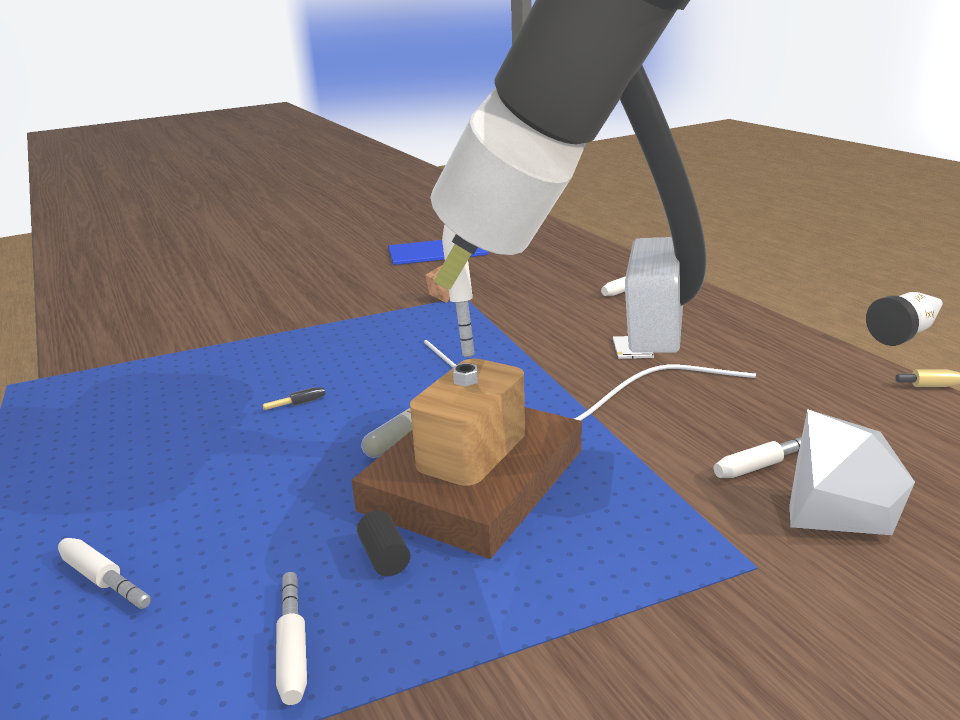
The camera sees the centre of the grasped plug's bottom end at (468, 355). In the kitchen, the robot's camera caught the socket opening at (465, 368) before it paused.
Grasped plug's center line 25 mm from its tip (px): (462, 308)
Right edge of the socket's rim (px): (471, 367)
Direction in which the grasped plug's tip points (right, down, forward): [0.12, 0.95, 0.28]
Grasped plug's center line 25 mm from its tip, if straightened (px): (466, 311)
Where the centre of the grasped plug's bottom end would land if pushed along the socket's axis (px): (469, 360)
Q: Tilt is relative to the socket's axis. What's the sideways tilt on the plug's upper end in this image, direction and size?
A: Left, 4°
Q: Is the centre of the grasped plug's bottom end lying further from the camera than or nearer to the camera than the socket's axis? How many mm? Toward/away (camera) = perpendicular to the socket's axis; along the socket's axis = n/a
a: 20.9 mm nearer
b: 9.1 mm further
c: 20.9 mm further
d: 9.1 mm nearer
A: b
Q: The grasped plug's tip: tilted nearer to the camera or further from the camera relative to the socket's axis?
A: Nearer
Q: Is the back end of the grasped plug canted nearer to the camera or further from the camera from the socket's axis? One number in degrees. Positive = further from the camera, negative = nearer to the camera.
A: 10
